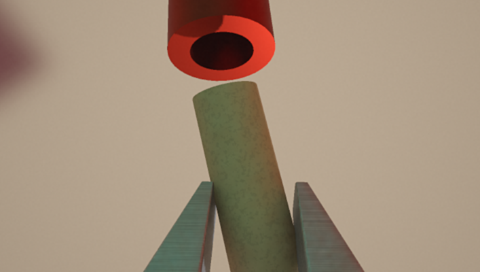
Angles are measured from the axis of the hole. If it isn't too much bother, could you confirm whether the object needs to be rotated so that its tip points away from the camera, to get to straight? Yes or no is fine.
Yes
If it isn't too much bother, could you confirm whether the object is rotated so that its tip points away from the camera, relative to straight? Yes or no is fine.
No
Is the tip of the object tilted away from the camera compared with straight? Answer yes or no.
no
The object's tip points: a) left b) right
a
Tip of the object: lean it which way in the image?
Right
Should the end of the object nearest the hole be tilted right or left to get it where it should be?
right
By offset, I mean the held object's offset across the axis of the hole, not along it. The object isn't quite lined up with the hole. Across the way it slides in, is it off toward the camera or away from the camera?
toward
